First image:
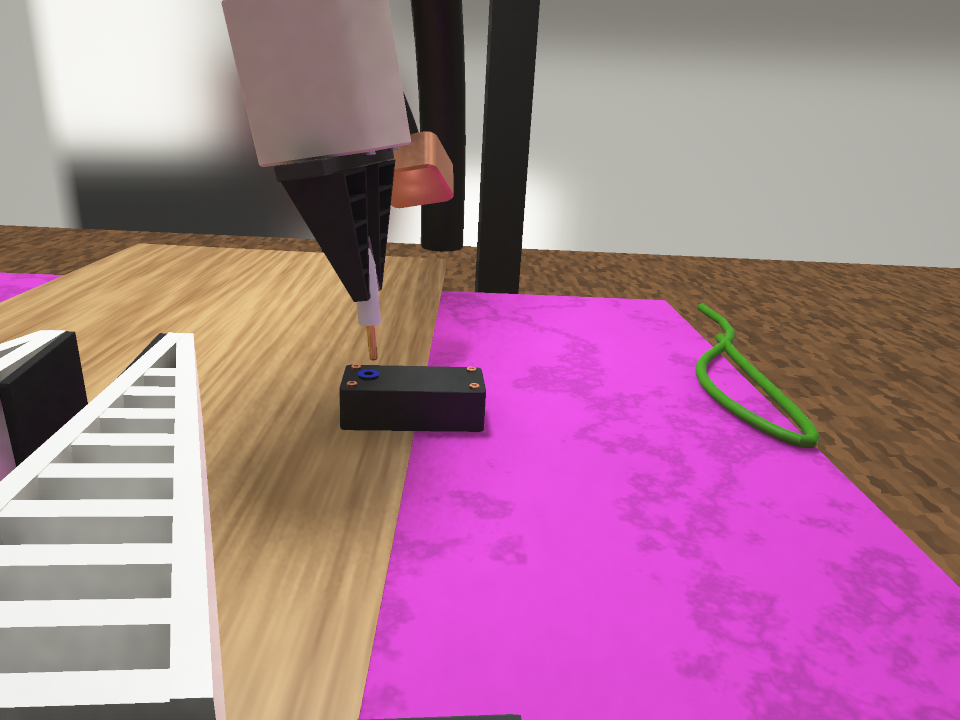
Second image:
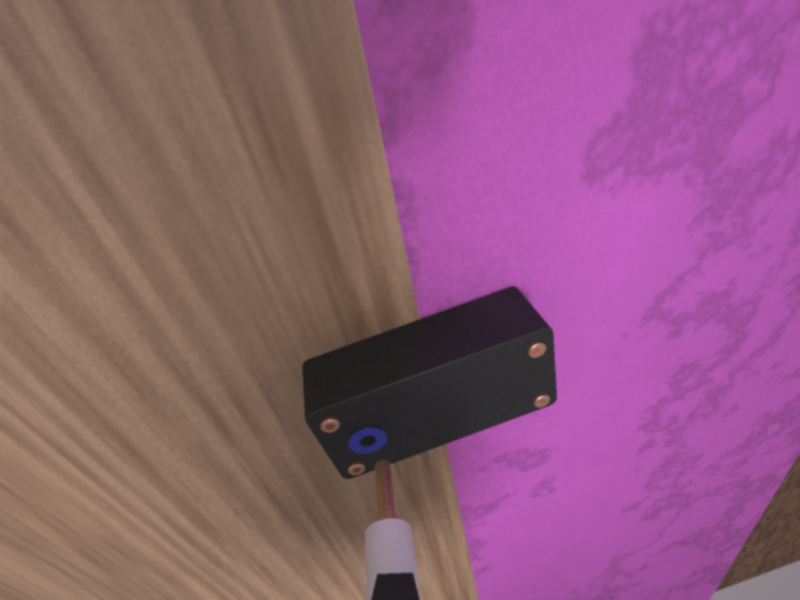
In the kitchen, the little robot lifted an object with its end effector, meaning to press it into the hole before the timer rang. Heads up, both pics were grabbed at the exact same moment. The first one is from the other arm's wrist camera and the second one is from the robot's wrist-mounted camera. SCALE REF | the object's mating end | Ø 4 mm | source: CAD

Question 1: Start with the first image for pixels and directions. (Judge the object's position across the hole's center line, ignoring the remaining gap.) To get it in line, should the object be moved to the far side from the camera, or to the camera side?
To the far side from the camera, 0.8 mm.
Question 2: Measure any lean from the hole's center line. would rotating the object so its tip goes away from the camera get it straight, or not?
yes
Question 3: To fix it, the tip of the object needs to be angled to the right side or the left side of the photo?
It needs to be angled to the left side.
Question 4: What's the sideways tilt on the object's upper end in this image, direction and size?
Left, 6°
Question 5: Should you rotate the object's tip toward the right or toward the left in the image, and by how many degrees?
Toward the left, 6°
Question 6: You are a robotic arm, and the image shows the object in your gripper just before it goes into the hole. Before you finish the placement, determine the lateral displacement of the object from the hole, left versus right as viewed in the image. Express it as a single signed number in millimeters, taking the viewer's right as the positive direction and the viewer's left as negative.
+2.5 mm
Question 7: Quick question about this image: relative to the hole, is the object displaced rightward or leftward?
It's displaced rightward.
